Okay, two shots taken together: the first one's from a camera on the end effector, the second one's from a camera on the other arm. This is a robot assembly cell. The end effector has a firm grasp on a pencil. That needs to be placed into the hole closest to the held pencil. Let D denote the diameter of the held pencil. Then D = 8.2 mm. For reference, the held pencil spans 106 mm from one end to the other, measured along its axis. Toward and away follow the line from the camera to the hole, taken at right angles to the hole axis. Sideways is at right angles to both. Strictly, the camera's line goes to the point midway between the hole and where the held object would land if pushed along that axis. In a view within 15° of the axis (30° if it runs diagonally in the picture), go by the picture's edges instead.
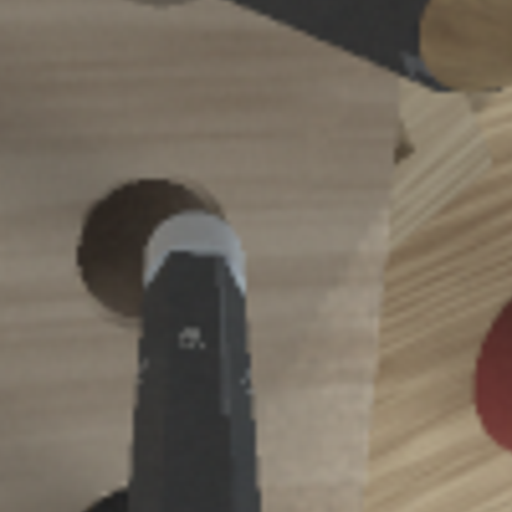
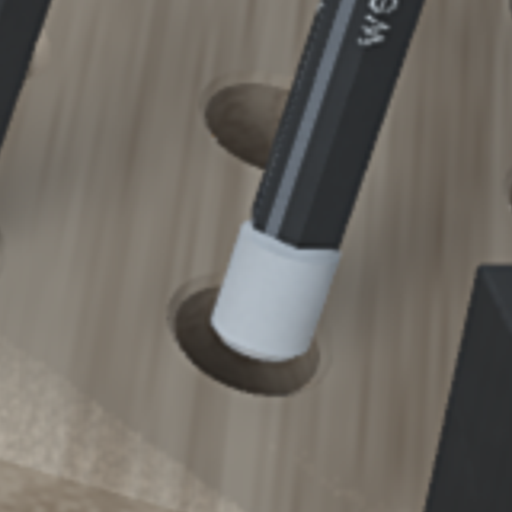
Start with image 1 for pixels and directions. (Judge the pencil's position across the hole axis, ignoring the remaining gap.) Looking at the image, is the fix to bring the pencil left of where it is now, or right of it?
The fix is to bring it left.
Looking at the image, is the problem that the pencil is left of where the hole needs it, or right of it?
It's right of it.
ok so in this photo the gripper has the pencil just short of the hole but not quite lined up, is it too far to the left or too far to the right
too far to the right
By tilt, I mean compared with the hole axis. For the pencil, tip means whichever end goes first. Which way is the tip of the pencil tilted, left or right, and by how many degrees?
Right, 19.8 degrees
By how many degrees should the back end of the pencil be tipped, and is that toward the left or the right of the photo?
19.8°, toward the right.
